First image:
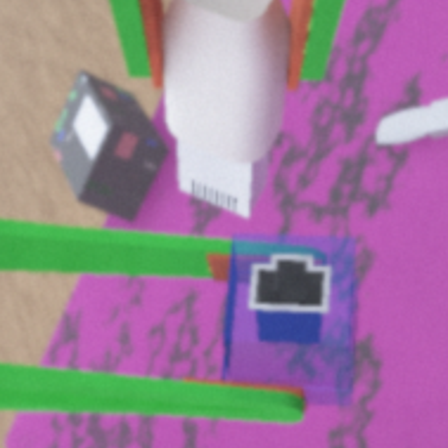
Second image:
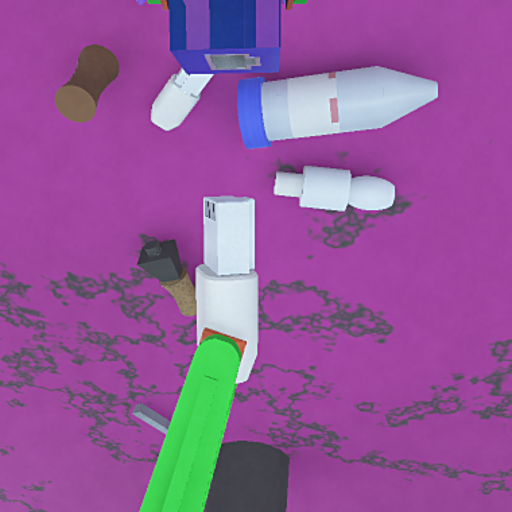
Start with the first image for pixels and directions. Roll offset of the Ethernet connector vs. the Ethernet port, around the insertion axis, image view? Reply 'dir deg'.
cw 21
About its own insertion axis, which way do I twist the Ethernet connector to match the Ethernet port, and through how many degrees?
Counterclockwise, through 21 degrees.
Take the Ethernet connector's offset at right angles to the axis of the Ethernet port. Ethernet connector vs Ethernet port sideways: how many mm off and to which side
9.9 mm, left
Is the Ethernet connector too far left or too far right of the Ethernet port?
left
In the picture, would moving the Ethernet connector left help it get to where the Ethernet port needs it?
No
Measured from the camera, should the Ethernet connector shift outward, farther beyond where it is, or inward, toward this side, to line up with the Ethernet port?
Inward
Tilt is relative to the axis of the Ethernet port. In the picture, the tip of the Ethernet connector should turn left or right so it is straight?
right
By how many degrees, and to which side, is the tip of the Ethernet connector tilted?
5° to the left
